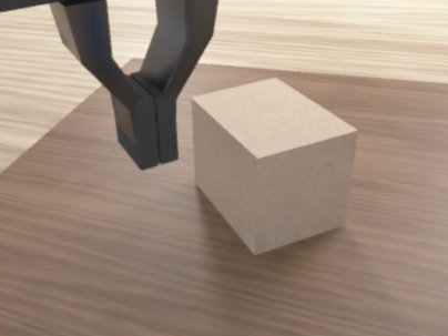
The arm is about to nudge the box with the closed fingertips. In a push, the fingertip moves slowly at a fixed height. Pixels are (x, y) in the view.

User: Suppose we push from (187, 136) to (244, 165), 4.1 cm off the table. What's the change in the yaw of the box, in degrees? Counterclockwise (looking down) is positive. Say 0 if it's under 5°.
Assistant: 10
